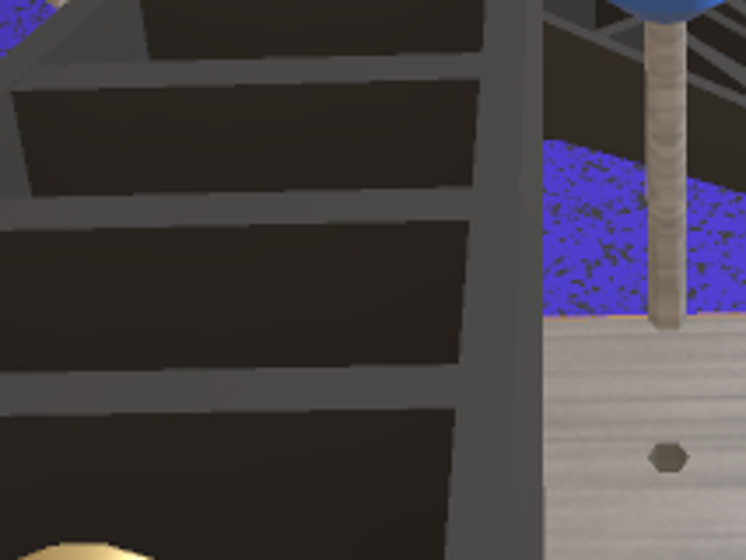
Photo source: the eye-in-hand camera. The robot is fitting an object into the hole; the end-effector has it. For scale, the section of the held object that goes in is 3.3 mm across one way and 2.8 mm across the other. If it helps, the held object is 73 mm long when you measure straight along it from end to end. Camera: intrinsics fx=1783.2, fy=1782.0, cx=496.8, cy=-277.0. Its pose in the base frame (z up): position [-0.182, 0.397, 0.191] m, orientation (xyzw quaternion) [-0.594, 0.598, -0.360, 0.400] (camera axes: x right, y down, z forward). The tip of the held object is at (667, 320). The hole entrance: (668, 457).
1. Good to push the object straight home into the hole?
Yes. It's lined up and straight, so push it straight in.
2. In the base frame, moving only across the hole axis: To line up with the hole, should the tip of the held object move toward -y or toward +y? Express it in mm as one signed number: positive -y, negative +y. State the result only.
0
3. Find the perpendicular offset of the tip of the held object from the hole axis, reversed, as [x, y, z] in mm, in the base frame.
[0.0, 0.1, 0.0]
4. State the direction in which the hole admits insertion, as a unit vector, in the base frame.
[0.00, 0.00, -1.00]
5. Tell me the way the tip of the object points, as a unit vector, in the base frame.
[0.00, 0.00, -1.00]
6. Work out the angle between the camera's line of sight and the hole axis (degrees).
43
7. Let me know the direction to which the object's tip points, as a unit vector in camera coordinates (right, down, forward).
[0.05, 0.91, 0.42]
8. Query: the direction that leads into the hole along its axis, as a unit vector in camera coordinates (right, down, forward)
[0.05, 0.91, 0.42]
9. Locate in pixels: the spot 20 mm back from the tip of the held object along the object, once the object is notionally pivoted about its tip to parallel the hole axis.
(665, 129)
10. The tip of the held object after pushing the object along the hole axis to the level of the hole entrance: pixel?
(669, 457)
